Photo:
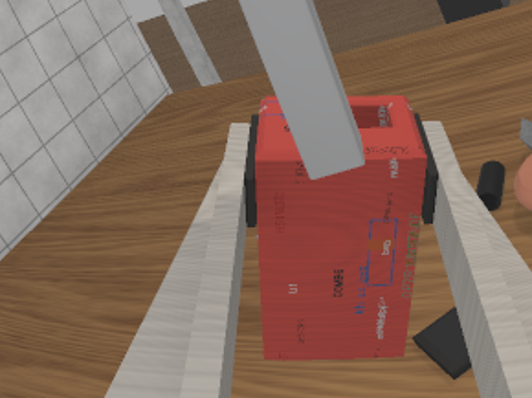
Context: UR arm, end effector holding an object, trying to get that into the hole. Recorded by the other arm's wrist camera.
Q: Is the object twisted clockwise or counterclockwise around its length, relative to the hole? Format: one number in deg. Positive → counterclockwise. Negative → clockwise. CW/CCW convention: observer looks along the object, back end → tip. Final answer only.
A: 0.0

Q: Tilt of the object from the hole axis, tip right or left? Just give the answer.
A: right

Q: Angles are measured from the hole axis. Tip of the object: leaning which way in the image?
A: Right

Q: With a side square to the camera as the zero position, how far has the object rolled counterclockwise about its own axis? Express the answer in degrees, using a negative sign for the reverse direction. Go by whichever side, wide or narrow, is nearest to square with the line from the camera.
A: -8.3

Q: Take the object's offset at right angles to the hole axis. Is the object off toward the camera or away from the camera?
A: toward the camera

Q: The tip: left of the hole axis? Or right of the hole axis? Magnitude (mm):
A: 5.7 mm left

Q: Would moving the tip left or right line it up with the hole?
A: right

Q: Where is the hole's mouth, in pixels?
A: (366, 114)

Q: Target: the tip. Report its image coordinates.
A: (336, 157)

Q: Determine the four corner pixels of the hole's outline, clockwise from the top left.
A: (340, 102), (387, 102), (393, 125), (343, 126)

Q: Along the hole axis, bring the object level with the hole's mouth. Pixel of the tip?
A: (334, 204)

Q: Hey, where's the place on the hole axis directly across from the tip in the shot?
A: (367, 73)

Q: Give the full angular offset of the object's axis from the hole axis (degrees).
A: 18.6
